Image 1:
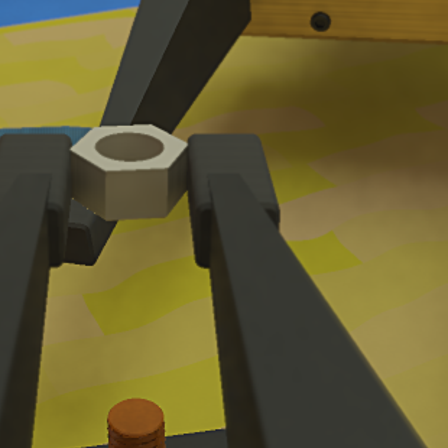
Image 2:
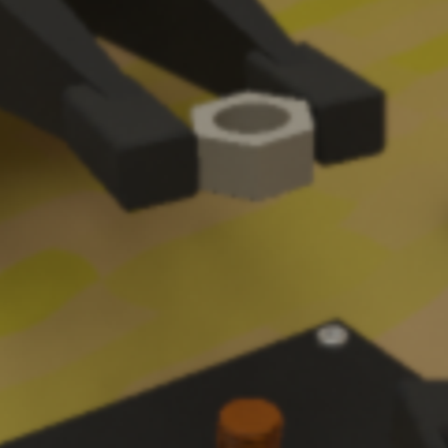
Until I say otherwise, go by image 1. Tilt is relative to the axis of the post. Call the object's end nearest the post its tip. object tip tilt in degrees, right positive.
-2.2

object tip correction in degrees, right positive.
2.2
